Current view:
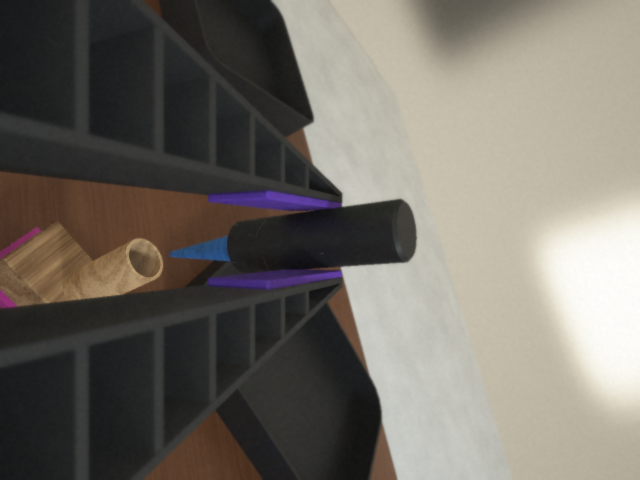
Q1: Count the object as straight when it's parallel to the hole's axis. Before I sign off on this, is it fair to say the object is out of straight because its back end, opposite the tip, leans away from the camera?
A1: No
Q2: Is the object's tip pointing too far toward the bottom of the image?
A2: No
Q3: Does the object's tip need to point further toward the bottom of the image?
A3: Yes
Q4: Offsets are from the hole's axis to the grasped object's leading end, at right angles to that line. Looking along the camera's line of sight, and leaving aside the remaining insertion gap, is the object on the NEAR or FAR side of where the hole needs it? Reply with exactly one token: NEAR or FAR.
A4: FAR
